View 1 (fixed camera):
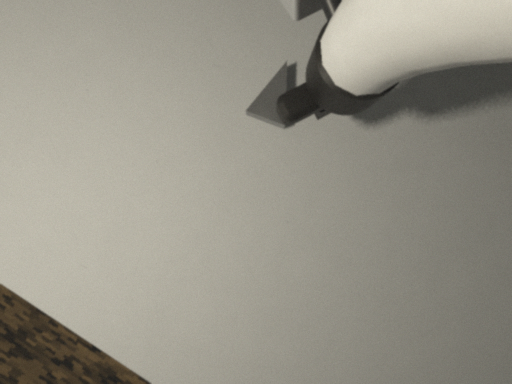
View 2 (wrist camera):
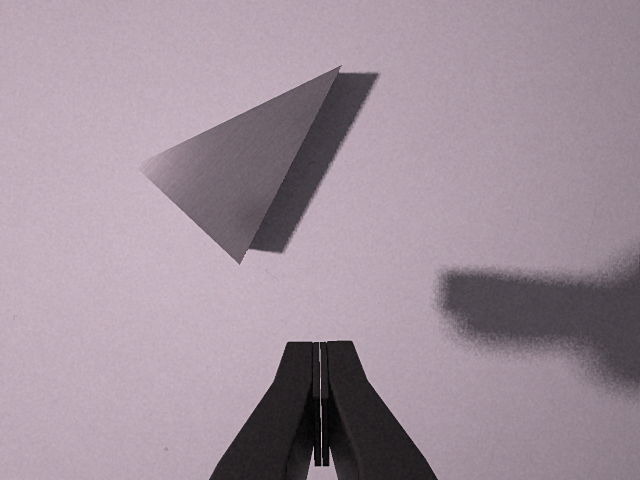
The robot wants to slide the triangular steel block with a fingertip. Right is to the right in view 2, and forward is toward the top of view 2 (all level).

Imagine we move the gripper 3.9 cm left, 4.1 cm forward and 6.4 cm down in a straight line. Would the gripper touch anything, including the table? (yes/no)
yes
